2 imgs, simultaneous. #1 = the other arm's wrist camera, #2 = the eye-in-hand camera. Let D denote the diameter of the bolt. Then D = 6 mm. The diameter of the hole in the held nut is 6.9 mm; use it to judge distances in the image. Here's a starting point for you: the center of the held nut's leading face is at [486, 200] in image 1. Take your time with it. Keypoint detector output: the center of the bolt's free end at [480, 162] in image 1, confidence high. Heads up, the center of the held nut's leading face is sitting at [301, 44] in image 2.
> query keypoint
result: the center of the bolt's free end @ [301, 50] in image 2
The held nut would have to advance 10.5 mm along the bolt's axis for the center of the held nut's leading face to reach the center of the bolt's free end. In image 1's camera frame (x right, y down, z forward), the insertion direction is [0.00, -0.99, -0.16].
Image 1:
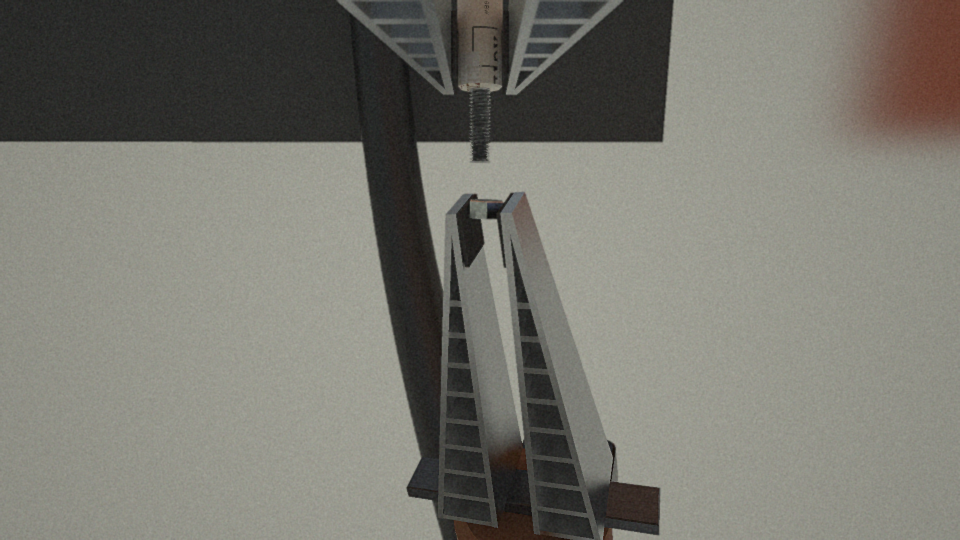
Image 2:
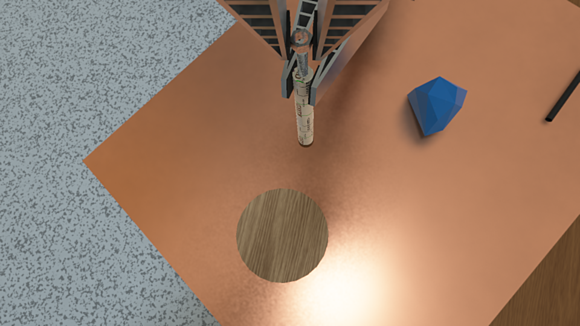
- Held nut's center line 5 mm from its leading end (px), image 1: [486, 217]
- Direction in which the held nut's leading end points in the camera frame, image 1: [0.04, -0.98, -0.20]
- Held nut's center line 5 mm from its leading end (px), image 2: [301, 37]
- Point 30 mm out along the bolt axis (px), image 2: [299, 4]
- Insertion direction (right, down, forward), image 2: [0.06, 0.34, 0.94]
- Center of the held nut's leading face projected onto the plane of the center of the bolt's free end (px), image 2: [302, 58]
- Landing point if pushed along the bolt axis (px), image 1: [487, 163]

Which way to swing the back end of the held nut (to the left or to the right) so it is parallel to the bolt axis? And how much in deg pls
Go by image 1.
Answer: 2° right

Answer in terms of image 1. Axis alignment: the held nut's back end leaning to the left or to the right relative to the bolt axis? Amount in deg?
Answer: 2° left

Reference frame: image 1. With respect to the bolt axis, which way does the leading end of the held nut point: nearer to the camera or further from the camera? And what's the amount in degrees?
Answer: 2° nearer

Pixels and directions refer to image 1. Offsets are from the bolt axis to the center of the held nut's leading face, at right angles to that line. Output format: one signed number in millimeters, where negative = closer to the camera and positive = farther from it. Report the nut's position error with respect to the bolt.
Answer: 4.8

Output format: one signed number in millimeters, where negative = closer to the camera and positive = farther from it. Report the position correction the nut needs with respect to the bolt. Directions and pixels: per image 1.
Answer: -4.8

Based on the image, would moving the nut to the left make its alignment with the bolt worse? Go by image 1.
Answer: No

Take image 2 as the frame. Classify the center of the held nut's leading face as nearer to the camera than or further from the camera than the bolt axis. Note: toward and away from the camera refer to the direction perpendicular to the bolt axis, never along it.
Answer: Nearer

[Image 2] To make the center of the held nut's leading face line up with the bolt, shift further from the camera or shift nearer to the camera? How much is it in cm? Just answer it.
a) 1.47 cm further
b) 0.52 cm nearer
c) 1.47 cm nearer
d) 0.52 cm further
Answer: d

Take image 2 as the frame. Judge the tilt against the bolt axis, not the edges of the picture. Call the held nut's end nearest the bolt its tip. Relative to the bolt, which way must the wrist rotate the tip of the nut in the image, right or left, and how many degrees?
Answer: Left, 3 degrees

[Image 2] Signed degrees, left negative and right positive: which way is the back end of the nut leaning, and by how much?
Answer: -3°
